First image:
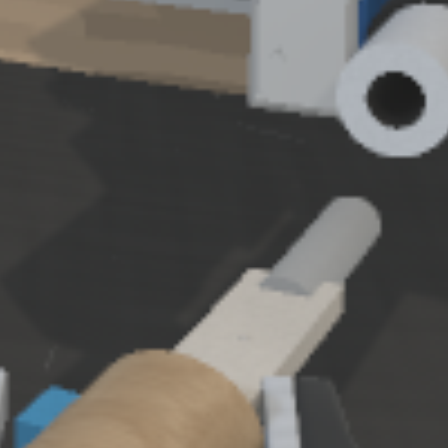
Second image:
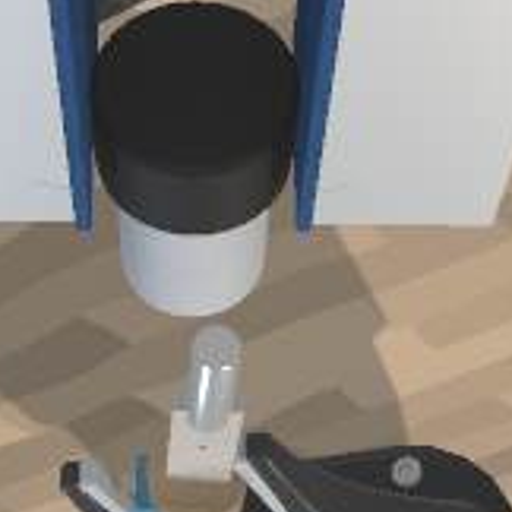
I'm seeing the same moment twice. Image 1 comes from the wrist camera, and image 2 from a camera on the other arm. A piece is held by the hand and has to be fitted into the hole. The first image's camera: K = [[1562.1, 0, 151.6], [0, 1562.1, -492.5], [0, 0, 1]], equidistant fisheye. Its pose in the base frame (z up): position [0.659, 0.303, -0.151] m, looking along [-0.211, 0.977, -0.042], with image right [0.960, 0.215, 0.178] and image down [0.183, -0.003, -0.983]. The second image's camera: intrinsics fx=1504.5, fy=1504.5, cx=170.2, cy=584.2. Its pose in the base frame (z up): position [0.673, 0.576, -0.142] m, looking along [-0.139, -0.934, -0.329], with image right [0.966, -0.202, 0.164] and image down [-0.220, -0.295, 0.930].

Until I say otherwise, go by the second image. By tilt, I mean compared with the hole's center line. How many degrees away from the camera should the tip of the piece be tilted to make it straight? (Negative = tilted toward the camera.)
2°

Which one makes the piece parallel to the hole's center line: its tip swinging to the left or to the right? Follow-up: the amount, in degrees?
3° left

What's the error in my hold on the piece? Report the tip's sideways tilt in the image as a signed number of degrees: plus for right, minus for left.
3°

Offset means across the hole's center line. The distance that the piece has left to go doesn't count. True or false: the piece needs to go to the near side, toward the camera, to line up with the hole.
True

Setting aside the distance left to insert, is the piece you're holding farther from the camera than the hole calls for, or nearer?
Farther
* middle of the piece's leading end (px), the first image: x=353, y=221
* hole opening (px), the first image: x=395, y=100
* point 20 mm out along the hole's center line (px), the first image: x=339, y=169
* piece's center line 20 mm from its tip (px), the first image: x=269, y=322
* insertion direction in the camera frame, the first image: [0.40, 0.02, 0.92]
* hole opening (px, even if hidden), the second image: x=192, y=252
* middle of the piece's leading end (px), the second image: x=217, y=347
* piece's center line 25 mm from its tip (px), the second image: x=203, y=437
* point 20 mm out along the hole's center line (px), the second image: x=191, y=356
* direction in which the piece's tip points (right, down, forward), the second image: [0.04, -0.29, -0.96]
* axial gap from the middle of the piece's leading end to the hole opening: 24 mm
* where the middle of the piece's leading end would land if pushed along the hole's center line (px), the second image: x=223, y=221
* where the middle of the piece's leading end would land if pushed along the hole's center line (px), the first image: x=419, y=131
